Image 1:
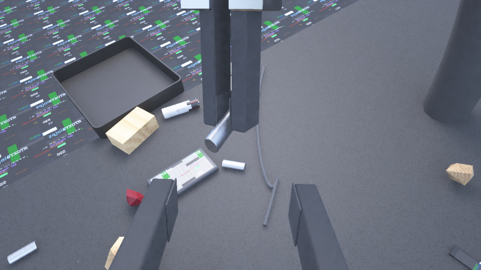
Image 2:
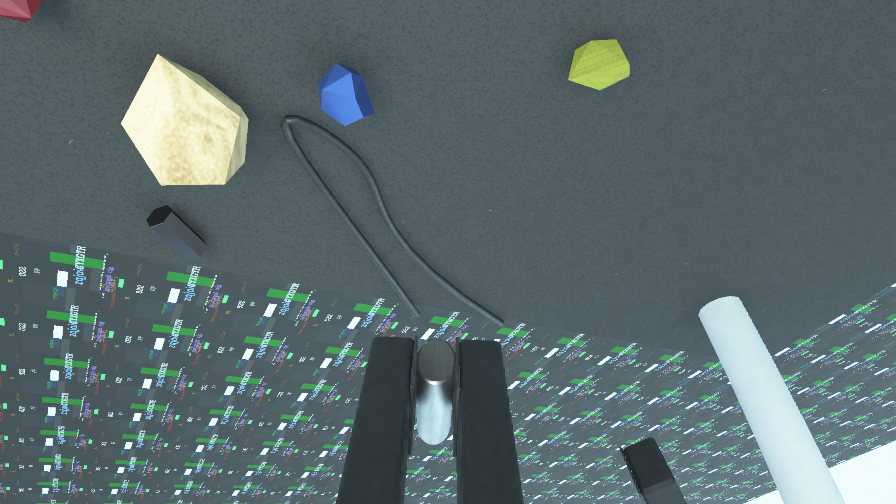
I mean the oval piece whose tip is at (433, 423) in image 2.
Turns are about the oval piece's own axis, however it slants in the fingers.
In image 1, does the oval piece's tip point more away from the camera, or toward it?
toward
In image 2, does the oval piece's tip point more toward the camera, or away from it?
away
